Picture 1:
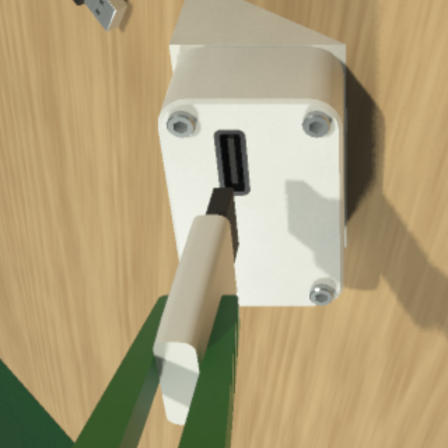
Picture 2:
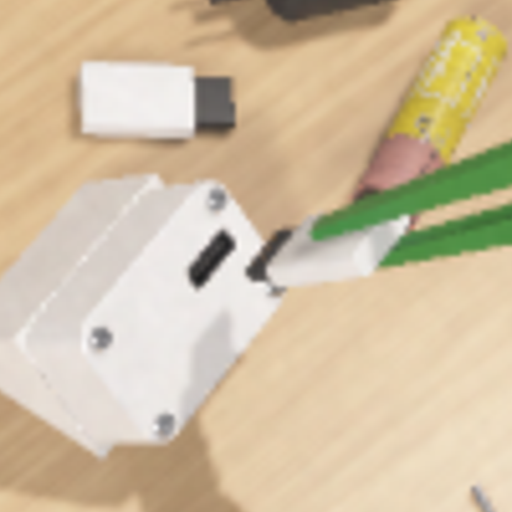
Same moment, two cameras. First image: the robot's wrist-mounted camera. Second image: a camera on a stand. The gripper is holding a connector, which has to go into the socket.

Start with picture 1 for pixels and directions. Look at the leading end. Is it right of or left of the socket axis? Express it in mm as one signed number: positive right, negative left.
0.9
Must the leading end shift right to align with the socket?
No
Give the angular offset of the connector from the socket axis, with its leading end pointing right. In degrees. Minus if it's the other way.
3
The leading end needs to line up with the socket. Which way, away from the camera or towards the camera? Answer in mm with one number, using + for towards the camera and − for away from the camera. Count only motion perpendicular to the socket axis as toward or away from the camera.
-0.6
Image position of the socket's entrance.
(232,163)
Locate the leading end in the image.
(226,216)
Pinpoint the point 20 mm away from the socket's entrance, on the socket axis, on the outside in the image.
(220,224)
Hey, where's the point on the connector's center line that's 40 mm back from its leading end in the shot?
(182,379)
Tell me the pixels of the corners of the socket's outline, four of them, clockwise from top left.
(218,133), (240,133), (245,191), (225,191)
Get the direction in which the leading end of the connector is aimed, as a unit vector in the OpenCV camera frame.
[0.06, -0.57, 0.82]
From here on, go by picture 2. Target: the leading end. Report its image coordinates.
(263,256)
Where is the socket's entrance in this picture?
(210,258)
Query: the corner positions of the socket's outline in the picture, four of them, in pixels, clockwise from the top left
(223,230), (233,244), (198,287), (188,273)
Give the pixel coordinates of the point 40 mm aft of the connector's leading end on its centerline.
(378,239)
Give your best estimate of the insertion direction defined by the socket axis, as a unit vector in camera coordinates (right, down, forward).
[-0.53, 0.04, 0.85]
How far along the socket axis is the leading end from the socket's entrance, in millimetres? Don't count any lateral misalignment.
18.0 mm
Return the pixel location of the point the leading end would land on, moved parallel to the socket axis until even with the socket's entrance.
(213,260)
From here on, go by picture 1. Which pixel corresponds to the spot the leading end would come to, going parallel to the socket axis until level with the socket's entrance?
(236,161)
